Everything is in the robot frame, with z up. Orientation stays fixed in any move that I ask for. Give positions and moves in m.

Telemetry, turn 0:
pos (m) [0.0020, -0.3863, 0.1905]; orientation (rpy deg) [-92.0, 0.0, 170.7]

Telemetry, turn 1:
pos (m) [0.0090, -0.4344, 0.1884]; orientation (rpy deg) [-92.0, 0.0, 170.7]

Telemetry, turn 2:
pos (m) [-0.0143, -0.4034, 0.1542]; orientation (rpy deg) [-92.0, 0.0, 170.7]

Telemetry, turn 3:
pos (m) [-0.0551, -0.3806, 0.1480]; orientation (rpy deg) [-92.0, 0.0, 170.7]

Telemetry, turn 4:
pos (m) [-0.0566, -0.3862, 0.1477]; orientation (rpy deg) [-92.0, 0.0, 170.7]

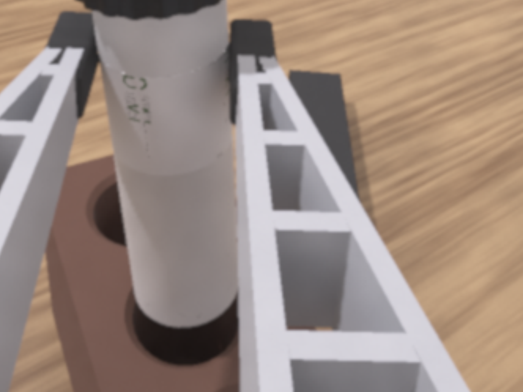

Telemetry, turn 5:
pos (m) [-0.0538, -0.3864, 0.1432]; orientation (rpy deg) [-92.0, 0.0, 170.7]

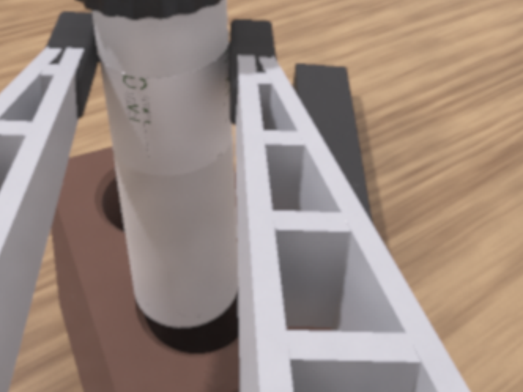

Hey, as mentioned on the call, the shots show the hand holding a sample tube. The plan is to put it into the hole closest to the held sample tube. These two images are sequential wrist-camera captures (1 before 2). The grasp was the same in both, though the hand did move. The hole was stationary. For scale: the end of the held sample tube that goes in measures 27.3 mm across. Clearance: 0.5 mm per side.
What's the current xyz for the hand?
[-0.0538, -0.3864, 0.1432]
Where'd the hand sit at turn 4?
[-0.0566, -0.3862, 0.1477]
